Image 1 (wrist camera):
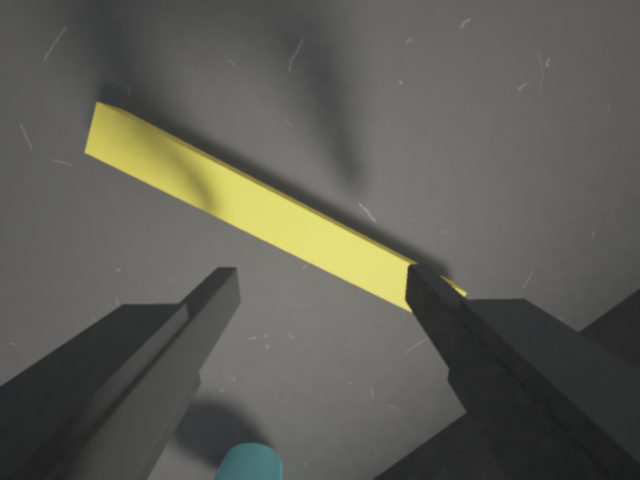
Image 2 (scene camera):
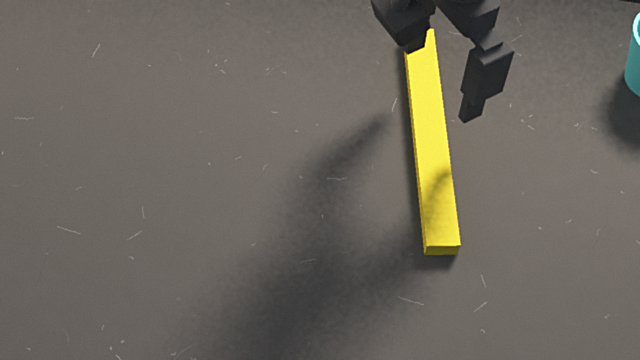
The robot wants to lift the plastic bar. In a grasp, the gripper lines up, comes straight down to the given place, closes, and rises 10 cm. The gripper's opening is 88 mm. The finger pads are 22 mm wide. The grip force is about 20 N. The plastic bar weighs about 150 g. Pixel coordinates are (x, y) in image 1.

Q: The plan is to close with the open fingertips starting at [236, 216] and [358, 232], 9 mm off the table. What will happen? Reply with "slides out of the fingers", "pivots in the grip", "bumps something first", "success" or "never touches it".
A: bumps something first
